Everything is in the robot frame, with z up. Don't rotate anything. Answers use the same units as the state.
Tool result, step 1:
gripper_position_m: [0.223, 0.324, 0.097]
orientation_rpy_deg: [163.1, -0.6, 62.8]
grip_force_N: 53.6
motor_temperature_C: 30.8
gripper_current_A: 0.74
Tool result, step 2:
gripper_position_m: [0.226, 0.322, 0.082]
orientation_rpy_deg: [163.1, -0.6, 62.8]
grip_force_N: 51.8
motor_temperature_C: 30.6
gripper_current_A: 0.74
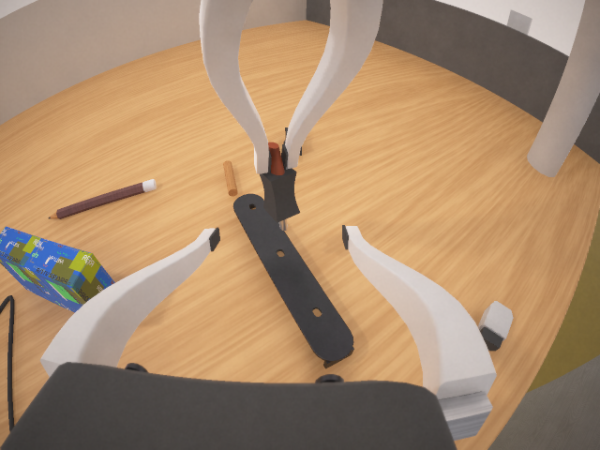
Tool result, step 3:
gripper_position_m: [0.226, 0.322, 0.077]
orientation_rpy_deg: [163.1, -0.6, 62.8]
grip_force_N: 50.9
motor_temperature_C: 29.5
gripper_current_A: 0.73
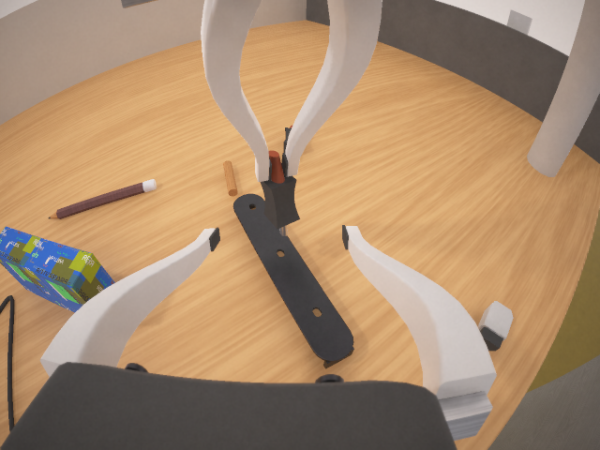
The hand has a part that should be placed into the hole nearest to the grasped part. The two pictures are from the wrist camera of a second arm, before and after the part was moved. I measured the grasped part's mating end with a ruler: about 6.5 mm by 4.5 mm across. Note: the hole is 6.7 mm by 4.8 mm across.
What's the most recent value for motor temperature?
29.5 C
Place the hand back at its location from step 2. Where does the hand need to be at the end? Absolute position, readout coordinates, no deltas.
[0.226, 0.322, 0.082]
